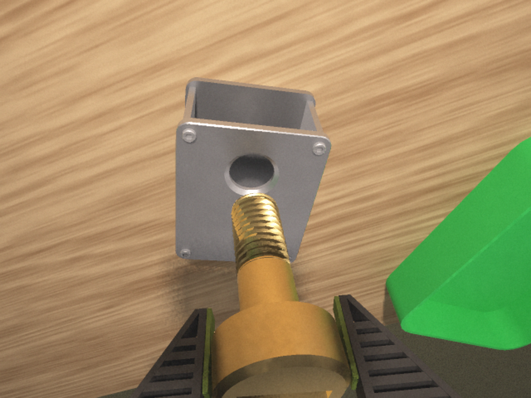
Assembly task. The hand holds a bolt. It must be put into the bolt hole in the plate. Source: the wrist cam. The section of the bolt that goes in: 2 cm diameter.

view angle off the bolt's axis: 42°
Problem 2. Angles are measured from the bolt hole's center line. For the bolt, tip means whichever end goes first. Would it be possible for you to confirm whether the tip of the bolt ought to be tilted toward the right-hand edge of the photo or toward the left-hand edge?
It ought to be tilted toward the right-hand edge.
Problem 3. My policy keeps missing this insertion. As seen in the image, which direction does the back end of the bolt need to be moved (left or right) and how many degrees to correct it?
Left, 4 degrees
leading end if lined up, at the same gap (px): [253, 202]
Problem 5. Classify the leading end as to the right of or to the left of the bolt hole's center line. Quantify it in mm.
0 mm
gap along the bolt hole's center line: 19 mm
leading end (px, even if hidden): [254, 209]
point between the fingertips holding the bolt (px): [273, 308]
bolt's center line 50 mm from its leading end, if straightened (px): [261, 314]
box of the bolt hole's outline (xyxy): [229, 156, 274, 193]
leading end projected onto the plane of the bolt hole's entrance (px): [252, 182]
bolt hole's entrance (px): [252, 175]
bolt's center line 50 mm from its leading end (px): [270, 313]
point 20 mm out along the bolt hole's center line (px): [253, 204]
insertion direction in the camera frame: [-0.07, -0.65, 0.76]
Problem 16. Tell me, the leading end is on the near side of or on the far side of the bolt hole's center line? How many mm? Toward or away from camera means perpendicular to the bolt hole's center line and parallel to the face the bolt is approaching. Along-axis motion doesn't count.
far side, 4 mm
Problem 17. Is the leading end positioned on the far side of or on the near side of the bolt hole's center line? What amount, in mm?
far side, 4 mm
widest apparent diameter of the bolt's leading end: 43 px
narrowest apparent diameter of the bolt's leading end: 32 px
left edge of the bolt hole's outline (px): [229, 176]
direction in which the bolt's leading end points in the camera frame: [-0.13, -0.64, 0.76]
